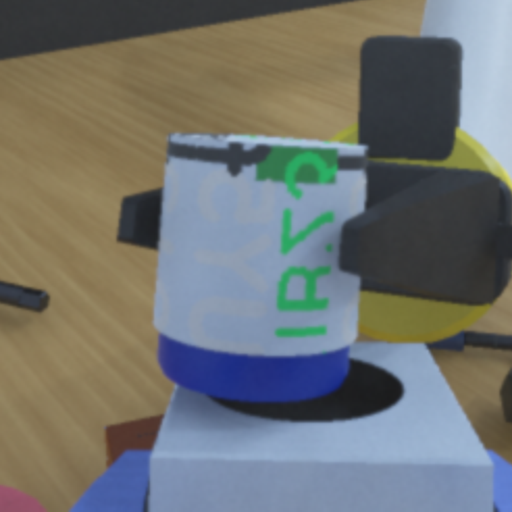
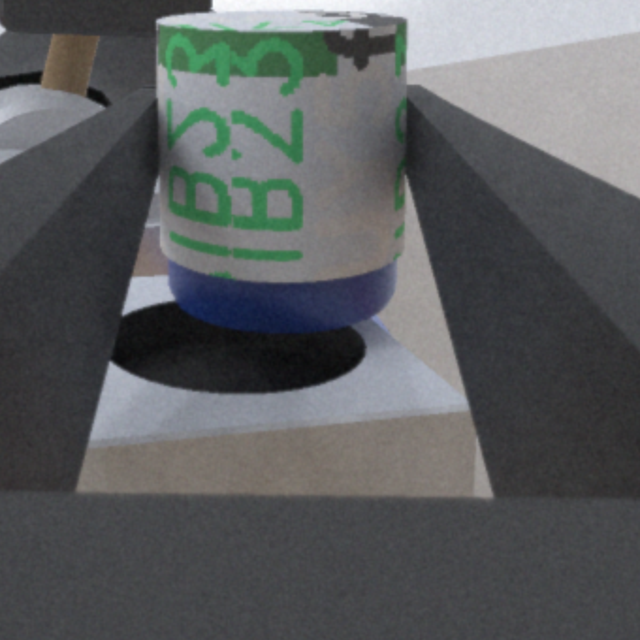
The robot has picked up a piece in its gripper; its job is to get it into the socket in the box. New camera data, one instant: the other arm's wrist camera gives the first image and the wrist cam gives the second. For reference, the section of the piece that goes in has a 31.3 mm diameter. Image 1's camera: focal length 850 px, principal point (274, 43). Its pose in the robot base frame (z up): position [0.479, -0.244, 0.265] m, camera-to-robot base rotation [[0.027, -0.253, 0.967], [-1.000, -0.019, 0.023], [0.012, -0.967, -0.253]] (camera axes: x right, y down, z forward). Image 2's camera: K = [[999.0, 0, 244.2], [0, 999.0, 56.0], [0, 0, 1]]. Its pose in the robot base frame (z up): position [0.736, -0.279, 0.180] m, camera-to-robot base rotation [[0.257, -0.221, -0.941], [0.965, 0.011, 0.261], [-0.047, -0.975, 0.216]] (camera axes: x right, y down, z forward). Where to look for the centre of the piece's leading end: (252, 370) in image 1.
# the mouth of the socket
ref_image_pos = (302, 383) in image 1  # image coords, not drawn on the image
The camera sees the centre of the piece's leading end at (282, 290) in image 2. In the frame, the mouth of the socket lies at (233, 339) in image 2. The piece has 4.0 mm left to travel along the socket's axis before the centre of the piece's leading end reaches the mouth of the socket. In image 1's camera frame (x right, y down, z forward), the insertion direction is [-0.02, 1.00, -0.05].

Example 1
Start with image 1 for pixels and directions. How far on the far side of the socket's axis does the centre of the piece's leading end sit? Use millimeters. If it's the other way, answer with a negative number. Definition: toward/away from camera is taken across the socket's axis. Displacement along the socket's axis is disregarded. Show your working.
Image 1: leading end at (252, 370), socket at (302, 383)
Image 2: leading end at (282, 290), socket at (233, 339)
Let g be the gap along the axis, d the offset away from image 1's camera, and s the offset to the right in image 1
s ≈ -8.5 mm
In image 1 it looks 1.7 mm out along the axis: 0.95 g + 0.32 d + 0.01 s = 1.7
In image 2 it looks 6.6 mm out along the axis: 0.94 g - 0.34 d - 0.09 s = 6.6
Solving: g = 4.0 mm, d = -6.2 mm
=> -6.2
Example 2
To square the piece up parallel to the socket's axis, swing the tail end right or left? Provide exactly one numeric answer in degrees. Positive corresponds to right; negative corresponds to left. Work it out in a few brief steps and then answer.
Leading end at (252, 370)
30 mm back along its center line: (264, 186)
If it were straight, that would be at (255, 186)
The difference has a component of 8.9 px right
At about 6.01 px/mm, that's 8.9 / 6.01 = 1.5 mm
Its tail end leans asin(1.5 / 30) = 3° that way, so its leading end points left
=> -3
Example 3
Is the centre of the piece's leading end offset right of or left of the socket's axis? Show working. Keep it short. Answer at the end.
Leading end at (252, 370), socket at (302, 383)
Gap along the axis ≈ 4.0 mm
Pushed straight in, it lands at (251, 395)
Its miss has a component of 51.0 px left
Scale that way ≈ 5.97 px/mm
Offset = 51.0 / 5.97 = 8.5 mm
=> Left
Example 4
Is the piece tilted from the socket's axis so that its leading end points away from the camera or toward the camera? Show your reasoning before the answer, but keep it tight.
If it were straight, the piece would be seen about 72° from end-on
It's seen about 73° from end-on
Its tail end leans 73 - 72 = 1° away from the camera, so its leading end points toward the camera
=> Toward
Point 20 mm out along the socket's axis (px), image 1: (304, 264)
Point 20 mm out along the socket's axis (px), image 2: (238, 188)
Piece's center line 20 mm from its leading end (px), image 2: (281, 148)
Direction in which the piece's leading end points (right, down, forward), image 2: [0.01, 0.99, 0.12]
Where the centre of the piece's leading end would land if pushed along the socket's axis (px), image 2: (281, 319)
